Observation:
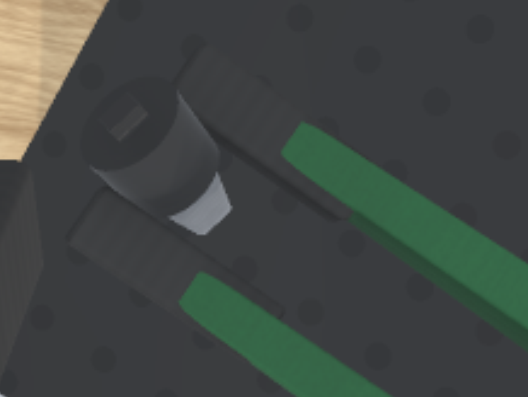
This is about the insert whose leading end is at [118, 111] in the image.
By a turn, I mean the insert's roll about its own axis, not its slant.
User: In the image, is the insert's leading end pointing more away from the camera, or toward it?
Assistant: Toward
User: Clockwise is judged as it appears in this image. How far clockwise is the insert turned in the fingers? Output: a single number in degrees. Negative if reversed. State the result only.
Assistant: 13
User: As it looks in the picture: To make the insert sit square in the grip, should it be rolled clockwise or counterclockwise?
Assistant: Counterclockwise
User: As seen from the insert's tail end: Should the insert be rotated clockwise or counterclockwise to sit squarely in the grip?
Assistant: Clockwise
